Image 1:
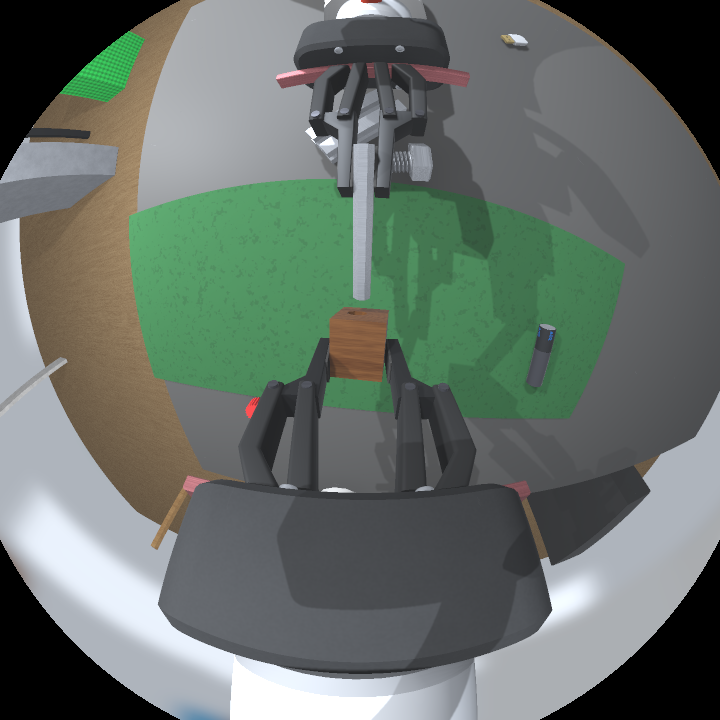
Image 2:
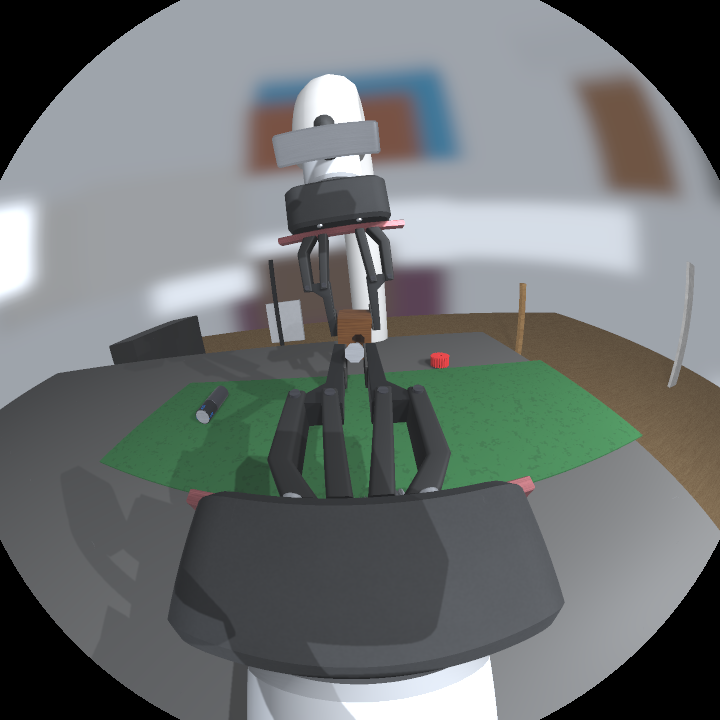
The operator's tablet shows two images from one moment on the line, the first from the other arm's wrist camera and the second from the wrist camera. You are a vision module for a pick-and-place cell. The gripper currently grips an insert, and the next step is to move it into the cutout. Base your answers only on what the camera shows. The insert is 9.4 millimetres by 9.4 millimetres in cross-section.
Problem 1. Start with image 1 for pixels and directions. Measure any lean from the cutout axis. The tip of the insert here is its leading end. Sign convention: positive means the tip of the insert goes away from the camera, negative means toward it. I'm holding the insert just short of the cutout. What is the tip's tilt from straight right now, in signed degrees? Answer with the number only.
21

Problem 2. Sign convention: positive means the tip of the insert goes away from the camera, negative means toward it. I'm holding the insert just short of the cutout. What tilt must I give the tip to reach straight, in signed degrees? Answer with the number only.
-21

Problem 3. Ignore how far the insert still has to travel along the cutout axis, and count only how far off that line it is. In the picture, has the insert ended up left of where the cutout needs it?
No

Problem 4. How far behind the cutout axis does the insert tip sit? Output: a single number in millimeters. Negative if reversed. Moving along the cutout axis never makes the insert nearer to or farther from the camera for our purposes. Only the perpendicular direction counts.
3.4

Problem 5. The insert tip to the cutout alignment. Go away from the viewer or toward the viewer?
toward

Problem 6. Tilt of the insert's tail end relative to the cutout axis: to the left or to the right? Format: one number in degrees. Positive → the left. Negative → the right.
2

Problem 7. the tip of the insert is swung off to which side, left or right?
right
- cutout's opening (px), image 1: (357, 313)
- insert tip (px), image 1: (361, 296)
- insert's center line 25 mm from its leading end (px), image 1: (362, 255)
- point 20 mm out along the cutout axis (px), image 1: (358, 277)
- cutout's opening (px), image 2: (358, 340)
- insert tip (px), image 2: (356, 348)
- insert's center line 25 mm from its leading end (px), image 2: (356, 349)
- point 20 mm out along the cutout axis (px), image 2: (358, 349)
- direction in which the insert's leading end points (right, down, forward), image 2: [0.00, -0.07, 1.00]
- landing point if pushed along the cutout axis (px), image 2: (356, 344)
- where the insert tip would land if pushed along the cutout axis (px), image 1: (361, 312)
